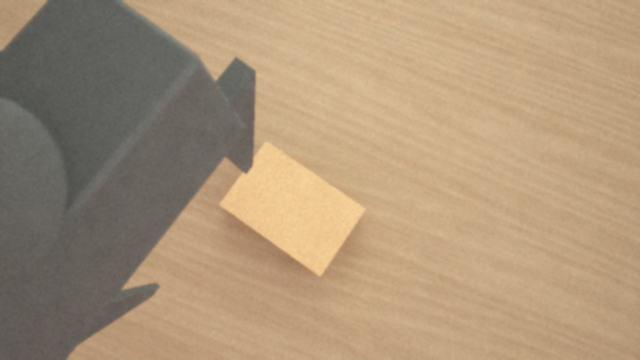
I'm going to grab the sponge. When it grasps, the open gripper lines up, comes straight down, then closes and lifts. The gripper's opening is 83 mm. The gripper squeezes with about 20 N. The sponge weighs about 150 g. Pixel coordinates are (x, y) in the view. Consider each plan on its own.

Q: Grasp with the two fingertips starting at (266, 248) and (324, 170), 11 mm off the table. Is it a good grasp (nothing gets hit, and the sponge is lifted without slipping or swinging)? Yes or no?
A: Yes

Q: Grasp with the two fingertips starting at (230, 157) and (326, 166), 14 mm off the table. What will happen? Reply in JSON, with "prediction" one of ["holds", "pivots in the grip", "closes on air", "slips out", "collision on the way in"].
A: {"prediction": "slips out"}

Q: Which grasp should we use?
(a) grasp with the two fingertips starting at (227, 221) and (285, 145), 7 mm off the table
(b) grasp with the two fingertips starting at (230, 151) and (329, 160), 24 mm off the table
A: (a)

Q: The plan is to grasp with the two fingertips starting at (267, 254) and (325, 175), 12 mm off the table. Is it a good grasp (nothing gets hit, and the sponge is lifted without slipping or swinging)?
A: Yes

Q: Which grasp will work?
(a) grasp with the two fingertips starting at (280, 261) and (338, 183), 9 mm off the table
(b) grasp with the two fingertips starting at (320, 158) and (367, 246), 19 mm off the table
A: (a)
